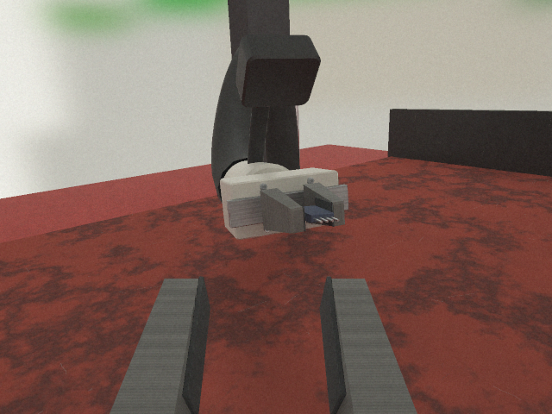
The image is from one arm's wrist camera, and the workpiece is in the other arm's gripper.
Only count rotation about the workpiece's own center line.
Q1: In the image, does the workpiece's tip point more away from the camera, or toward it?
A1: toward
